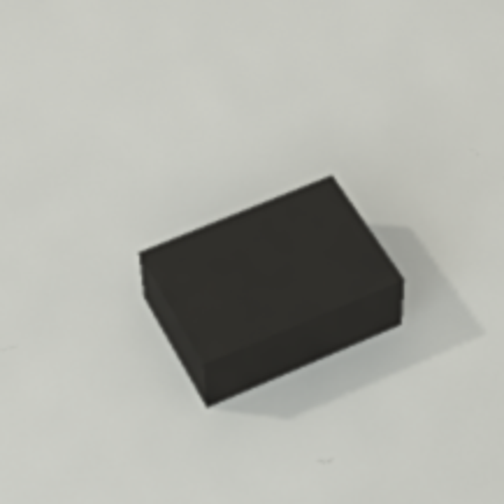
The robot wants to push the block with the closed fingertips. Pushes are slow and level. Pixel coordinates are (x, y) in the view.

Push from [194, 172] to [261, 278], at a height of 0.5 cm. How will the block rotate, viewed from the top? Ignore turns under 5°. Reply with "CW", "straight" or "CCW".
straight
